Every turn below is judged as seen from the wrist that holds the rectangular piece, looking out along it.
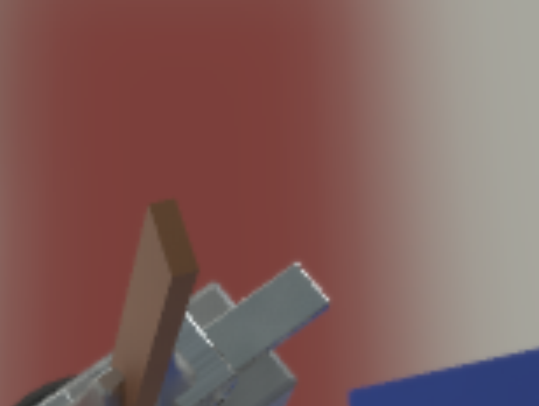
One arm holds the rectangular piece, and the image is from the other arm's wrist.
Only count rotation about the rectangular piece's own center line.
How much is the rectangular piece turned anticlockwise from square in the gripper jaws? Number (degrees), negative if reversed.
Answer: +21

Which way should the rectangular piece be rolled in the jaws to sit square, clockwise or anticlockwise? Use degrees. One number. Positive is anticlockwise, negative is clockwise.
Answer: -21
